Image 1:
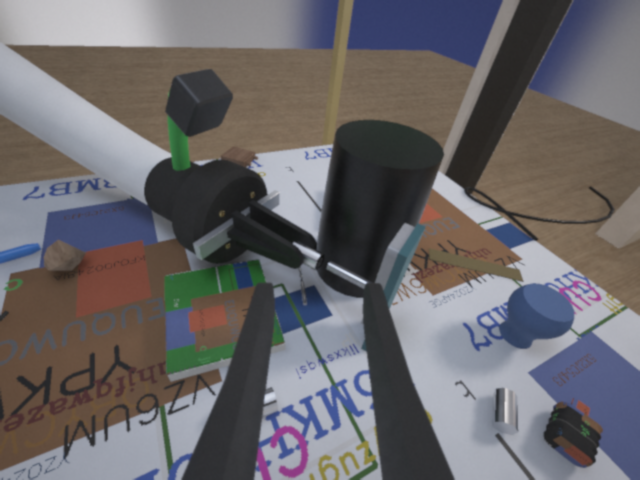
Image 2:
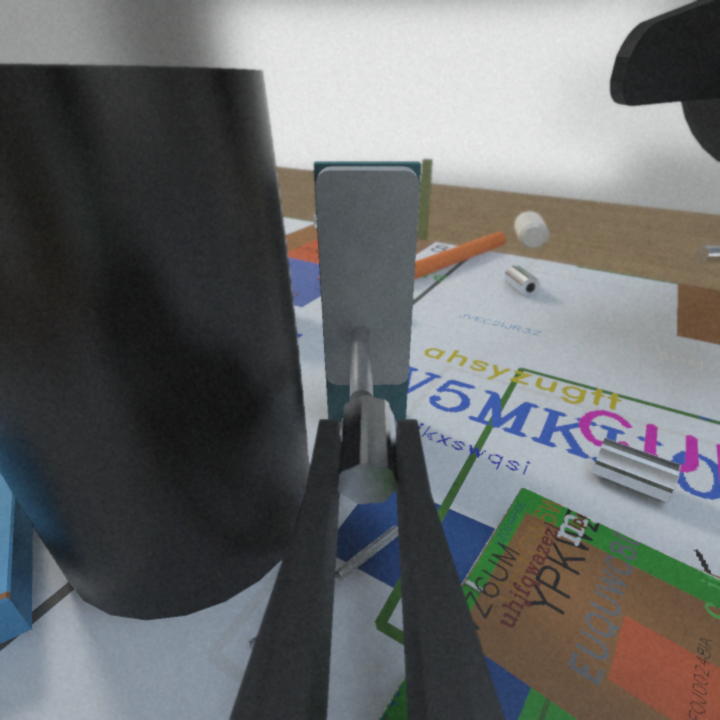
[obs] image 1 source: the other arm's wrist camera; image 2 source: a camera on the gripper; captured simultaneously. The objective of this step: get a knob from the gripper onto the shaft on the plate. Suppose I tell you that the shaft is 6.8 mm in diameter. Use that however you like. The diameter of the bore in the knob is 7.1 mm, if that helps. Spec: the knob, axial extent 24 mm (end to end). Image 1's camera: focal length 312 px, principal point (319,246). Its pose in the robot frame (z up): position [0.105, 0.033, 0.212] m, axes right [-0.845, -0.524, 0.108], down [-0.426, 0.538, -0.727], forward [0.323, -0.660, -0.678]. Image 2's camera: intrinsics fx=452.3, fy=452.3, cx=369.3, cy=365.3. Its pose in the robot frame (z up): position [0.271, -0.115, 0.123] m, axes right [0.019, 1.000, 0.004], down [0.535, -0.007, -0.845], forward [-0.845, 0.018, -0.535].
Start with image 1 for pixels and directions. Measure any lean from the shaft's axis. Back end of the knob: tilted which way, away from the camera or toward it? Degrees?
Away from the camera, 3°
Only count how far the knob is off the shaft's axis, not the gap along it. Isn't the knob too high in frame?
No
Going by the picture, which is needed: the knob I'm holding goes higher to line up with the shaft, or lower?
higher
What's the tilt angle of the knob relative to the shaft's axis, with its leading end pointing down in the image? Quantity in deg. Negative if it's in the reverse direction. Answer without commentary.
-1
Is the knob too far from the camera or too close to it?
Too close to the camera, by 1.1 mm.
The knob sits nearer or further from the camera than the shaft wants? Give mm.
Nearer, 1.1 mm.
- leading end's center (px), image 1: (319,262)
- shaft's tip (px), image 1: (329,265)
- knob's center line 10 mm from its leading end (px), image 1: (308,256)
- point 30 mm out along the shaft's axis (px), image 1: (295,247)
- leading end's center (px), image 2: (367,414)
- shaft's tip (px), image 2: (361,399)
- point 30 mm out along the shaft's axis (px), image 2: (361,478)
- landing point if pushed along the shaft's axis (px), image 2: (367,399)
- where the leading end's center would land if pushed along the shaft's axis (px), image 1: (327,266)
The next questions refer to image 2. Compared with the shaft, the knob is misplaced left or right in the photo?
Right
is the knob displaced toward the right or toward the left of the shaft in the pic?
toward the right
